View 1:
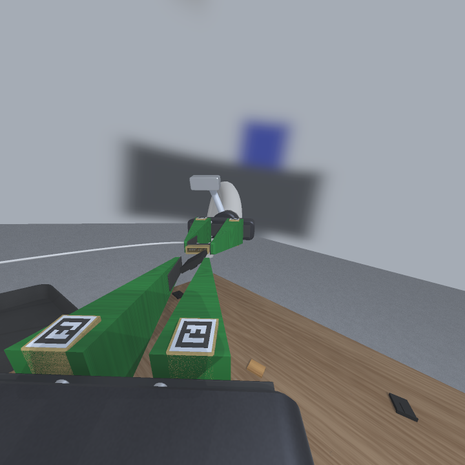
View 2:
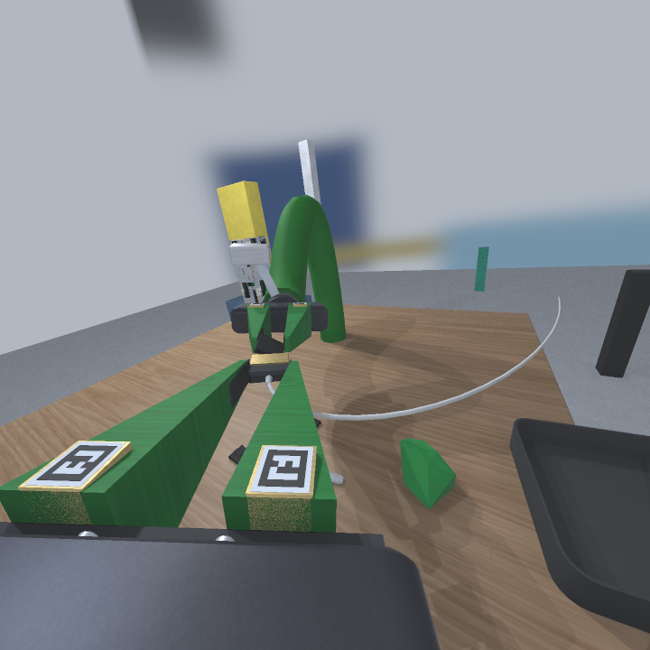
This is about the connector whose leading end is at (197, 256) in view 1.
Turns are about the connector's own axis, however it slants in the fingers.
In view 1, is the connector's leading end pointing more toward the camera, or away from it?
away
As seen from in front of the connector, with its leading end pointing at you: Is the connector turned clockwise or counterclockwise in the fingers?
clockwise
